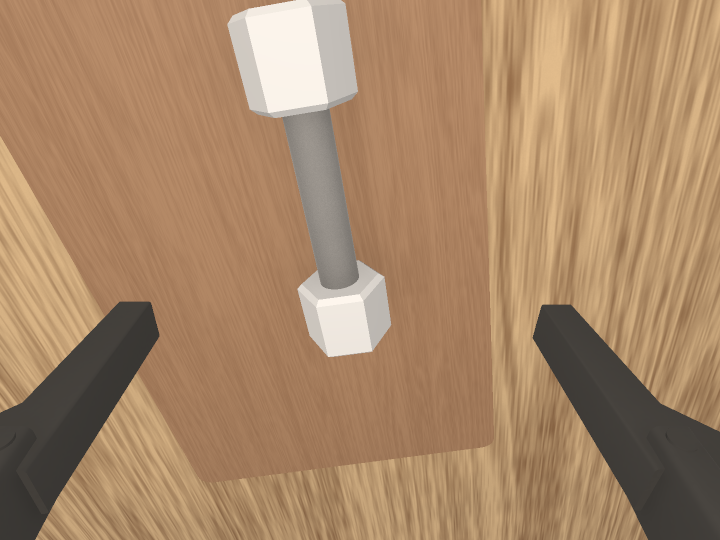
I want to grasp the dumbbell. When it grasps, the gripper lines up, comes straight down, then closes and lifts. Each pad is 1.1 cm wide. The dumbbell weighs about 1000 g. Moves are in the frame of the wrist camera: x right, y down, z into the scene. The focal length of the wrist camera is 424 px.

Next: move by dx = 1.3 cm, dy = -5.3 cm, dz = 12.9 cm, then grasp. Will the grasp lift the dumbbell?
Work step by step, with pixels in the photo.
Open fingertips: (288, 198) and (464, 201)
Their height above the table: 1.8 cm
Way in: clear.
The fingers overlap it by 1.7 cm from their tips.
Width at the pads: 2.4 cm
Once gripped, the pads press on it head-on.
Weight: about 1000 g
Center of mass: (324, 201), 0.0 cm horizontally from the middle of where it's gripped
The pads can hold that.
Answer: Yes
